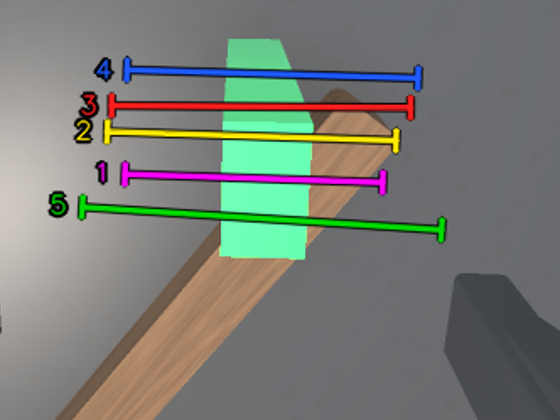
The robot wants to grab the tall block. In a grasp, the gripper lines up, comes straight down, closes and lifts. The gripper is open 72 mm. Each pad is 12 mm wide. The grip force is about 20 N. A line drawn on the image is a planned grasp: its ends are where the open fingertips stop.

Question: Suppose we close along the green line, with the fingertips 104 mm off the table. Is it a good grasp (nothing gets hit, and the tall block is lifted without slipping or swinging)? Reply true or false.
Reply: false
